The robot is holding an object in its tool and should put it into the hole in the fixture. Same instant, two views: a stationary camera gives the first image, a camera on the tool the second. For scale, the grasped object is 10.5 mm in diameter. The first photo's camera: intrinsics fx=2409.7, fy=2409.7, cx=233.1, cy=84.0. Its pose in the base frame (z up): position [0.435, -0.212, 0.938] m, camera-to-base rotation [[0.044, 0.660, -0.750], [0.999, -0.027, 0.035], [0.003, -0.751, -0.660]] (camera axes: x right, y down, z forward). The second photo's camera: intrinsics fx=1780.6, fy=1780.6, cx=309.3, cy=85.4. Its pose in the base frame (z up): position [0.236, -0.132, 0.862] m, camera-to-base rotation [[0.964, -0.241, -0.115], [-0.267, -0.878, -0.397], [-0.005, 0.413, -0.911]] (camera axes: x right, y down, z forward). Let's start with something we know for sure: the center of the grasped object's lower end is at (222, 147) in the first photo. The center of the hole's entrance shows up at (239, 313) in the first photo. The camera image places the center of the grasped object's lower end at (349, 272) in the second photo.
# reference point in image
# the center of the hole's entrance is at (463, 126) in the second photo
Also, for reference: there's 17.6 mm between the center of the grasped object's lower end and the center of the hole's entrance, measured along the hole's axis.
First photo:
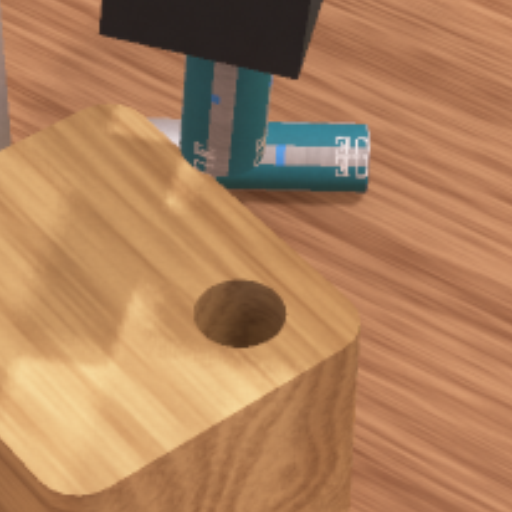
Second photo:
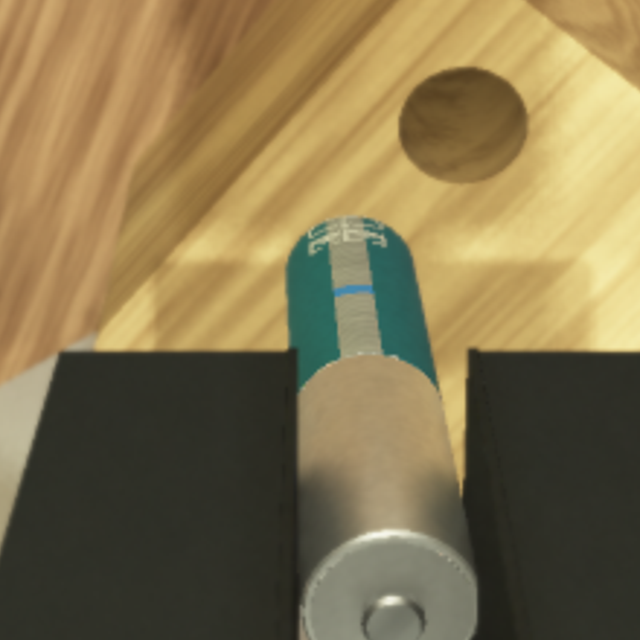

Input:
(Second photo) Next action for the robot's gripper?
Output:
Swing the object's back end 3° left and 4° away from the camera, pivoting on its leading end. Move the object 10.7 mm right and 3.5 mm towards the camera. Then push it straight in.
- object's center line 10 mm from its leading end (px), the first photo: (227, 89)
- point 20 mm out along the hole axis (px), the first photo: (240, 196)
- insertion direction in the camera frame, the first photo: [0.00, 0.75, 0.66]
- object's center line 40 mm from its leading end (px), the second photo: (386, 570)
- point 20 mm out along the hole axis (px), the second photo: (482, 237)
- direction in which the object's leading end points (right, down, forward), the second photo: [-0.03, -0.34, 0.94]
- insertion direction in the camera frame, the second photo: [0.00, -0.41, 0.91]
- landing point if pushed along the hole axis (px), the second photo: (346, 173)
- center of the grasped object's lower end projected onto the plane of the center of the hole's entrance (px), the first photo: (222, 249)

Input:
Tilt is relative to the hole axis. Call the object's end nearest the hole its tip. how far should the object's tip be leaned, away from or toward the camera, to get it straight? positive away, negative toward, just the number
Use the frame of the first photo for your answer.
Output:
-3°

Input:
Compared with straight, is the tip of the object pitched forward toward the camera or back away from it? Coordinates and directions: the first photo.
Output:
The tip is pitched back away from the camera.
